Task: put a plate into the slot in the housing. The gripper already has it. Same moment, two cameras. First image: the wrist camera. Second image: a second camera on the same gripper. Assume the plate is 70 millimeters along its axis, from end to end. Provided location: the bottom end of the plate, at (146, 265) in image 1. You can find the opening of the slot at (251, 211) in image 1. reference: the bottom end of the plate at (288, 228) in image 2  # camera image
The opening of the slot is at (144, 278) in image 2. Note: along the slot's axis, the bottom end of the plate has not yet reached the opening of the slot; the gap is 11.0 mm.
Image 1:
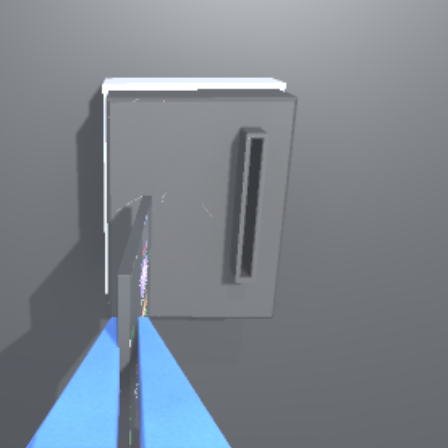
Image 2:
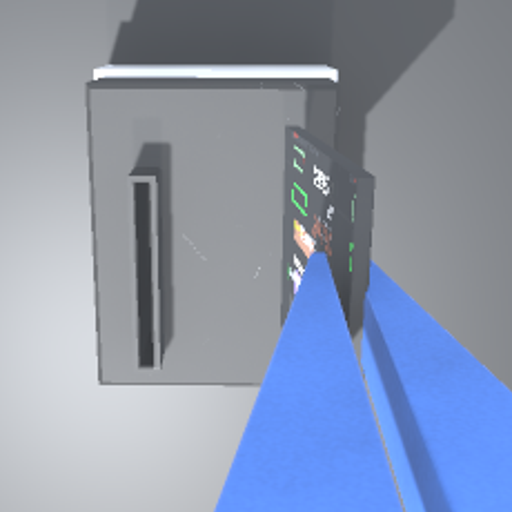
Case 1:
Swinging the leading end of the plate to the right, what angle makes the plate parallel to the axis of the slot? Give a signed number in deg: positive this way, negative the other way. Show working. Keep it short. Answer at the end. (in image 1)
Leading end at (146, 265)
50 mm back along its center line: (131, 333)
If it were straight, that would be at (150, 334)
The difference has a component of 17.2 px to the left
At about 3.79 px/mm, that's 17.2 / 3.79 = 4.5 mm
Its tail end leans asin(4.5 / 50) = 5° that way, so its leading end points to the right
So: -5
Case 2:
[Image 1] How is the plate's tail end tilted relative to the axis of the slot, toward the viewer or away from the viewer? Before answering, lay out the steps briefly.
Leading end at (146, 265)
50 mm back along its center line: (131, 333)
If it were straight, that would be at (150, 334)
The difference has a component of 6.0 px toward the viewer
At about 3.45 px/mm, that's 6.0 / 3.45 = 1.7 mm
Its tail end leans asin(1.7 / 50) = 2° that way, so its leading end points away from the viewer
So: Toward
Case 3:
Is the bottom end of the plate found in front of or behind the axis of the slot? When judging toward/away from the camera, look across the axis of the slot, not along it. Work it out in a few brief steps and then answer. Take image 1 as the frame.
Image 1: leading end at (146, 265), slot at (251, 211)
Image 2: leading end at (288, 228), slot at (144, 278)
Let g be the gap along the axis, d the offset away from image 1's camera, and s the offset to the right in image 1
s ≈ -38.9 mm
In image 1 it looks -3.7 mm out along the axis: 0.33 g + 0.91 d + 0.26 s = -3.7
In image 2 it looks -22.8 mm out along the axis: 0.3 g - 0.73 d + 0.61 s = -22.8
Solving: g = 10.8 mm, d = 3.1 mm
So: Behind
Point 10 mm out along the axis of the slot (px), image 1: (256, 220)
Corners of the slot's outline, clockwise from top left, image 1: (251, 139), (263, 139), (250, 278), (240, 278)
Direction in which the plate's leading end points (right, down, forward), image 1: [0.13, -0.39, 0.91]
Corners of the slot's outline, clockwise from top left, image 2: (134, 183), (149, 183), (153, 367), (139, 367)
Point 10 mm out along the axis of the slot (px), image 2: (140, 289)
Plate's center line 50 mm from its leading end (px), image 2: (332, 291)
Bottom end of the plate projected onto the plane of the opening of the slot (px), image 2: (286, 218)
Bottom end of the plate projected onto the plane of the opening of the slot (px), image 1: (145, 254)
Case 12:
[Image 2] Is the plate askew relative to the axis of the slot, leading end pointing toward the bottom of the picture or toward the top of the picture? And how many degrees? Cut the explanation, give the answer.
0°
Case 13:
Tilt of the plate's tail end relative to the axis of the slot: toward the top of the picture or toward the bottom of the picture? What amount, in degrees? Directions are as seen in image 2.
0°
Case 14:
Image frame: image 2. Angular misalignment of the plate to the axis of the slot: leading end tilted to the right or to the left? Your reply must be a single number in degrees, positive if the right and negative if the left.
-6
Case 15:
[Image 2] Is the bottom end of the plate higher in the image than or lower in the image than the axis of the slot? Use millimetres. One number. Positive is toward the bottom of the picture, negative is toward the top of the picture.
-15.5
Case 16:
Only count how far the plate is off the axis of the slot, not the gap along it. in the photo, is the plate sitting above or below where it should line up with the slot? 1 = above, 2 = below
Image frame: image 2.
1
